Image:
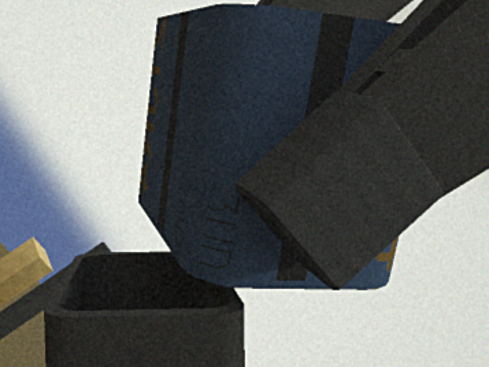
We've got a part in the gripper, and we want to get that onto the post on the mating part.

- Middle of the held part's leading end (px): [243, 234]
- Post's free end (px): [144, 276]
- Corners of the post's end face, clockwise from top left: [77, 252], [209, 250], [250, 313], [38, 317]
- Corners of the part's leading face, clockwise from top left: [132, 195], [272, 202], [408, 291], [194, 288]
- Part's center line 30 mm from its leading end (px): [273, 48]
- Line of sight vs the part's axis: 73°
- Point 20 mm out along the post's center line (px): [141, 143]
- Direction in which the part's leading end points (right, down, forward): [-0.11, 0.96, 0.24]
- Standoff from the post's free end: 4.8 mm
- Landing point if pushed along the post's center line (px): [243, 262]
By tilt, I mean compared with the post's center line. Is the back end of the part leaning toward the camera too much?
Yes
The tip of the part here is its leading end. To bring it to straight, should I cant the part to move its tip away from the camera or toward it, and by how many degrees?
Tip toward the camera, 8°
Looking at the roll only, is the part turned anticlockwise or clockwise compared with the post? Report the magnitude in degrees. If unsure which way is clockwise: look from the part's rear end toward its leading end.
Anticlockwise, 11°
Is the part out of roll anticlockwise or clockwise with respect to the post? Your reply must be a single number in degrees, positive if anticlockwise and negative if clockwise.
11
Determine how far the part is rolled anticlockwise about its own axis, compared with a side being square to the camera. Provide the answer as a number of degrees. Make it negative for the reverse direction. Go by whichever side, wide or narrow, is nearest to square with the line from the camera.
24
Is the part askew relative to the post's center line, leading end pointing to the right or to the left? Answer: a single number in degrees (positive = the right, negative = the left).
-8
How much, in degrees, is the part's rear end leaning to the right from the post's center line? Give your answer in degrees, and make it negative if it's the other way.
8
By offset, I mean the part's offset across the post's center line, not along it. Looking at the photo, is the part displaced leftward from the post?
No
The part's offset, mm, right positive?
15.8 mm
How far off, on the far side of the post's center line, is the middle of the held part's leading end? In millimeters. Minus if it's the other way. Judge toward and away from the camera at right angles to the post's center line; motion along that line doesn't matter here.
9.6
